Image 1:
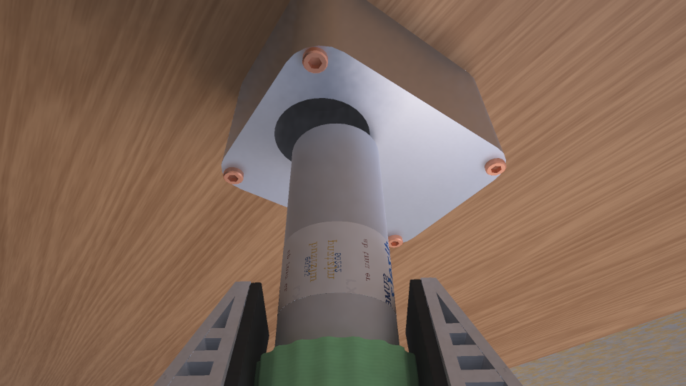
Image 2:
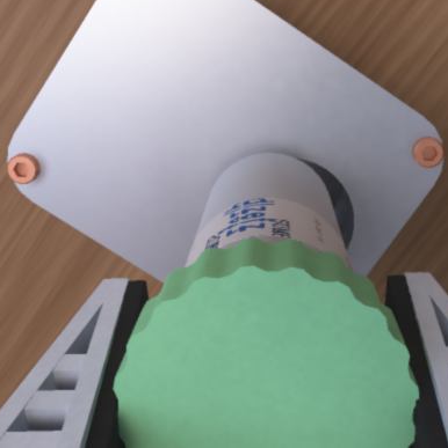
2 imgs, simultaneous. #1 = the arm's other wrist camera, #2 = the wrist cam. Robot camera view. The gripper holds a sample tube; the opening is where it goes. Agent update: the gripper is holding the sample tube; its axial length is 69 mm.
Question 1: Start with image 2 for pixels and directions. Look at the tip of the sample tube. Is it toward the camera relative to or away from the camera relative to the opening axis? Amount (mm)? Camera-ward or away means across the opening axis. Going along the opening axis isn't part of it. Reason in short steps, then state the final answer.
Image 2: tip at [269, 212], opening at [287, 222]
Image 1: tip at [335, 154], opening at [322, 137]
Let g be the gap along the axis, d the offset away from image 2's camera, and s the offset to the right in image 2
s ≈ -3.8 mm
In image 2 it looks -2.4 mm out along the axis: 0.31 g + 0.95 d + 0.04 s = -2.4
In image 1 it looks 5.0 mm out along the axis: 0.66 g - 0.75 d + 0.05 s = 5.0
Solving: g = 3.8 mm, d = -3.6 mm
Answer: toward, 3.6 mm
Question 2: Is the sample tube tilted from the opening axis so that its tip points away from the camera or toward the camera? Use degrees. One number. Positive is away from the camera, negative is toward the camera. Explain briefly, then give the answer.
If it were straight, the sample tube would be seen about 17° from end-on
It's seen about 17° from end-on
Its rear end leans 17 - 17 = 0°
Answer: 0
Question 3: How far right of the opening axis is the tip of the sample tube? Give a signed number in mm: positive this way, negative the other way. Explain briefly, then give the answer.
Tip at [269, 212], opening at [287, 222]
Gap along the axis ≈ 3.8 mm
Pushed straight in, it lands at [269, 206]
Its miss has a component of 17.9 px left
Scale that way ≈ 4.73 px/mm
Offset = 17.9 / 4.73 = 3.8 mm
Answer: -3.8
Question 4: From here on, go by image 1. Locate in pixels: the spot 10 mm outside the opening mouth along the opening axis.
[321, 161]
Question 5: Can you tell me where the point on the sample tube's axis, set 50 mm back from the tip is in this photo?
[336, 315]
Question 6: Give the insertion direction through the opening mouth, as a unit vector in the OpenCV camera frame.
[-0.02, -0.75, 0.66]
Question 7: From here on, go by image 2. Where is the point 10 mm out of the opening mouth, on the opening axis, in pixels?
[289, 238]
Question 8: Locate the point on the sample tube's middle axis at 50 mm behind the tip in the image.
[267, 324]
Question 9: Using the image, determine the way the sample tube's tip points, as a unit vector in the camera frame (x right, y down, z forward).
[-0.01, -0.18, 0.98]
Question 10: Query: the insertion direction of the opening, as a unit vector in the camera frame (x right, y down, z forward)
[-0.01, -0.18, 0.98]
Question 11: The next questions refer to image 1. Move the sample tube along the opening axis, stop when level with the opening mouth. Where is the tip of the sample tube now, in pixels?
[335, 146]
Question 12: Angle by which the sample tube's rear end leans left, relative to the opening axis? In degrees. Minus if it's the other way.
0
